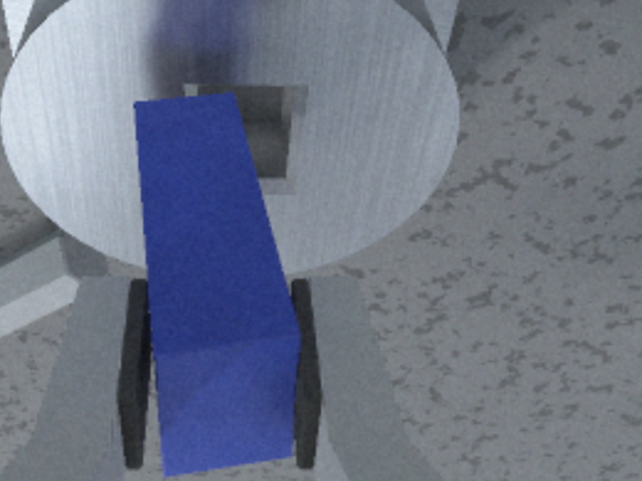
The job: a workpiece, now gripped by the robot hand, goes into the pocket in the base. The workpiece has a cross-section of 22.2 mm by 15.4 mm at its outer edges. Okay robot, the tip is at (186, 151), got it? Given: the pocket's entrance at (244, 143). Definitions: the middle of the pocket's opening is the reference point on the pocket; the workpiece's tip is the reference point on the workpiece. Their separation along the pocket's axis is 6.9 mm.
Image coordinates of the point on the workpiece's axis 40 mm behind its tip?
(224, 385)

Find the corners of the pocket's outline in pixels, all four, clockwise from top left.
(196, 93), (295, 94), (286, 187), (197, 187)

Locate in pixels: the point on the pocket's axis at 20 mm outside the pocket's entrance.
(247, 242)

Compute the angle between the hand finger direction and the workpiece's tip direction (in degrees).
9 degrees

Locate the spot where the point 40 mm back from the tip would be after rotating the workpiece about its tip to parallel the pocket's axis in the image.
(173, 410)

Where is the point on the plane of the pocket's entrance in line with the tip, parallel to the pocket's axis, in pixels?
(187, 121)

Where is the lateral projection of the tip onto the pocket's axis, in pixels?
(245, 174)

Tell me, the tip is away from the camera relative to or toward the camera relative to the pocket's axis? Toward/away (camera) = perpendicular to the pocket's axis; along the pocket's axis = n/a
toward

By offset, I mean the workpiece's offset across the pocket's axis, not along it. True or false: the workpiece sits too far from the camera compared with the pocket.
False

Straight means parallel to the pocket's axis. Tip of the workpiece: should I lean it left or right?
Right.

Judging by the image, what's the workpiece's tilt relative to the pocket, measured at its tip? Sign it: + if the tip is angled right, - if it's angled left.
-8°

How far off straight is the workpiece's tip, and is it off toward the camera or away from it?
6°, away from the camera

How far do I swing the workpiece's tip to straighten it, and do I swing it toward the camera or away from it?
6°, toward the camera

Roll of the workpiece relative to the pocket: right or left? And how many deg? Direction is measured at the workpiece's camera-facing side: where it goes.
left, 1 degree

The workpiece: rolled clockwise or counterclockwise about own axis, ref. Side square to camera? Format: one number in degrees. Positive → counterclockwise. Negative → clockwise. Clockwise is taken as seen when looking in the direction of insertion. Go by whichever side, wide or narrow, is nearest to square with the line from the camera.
-5

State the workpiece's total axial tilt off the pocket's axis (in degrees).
11 degrees
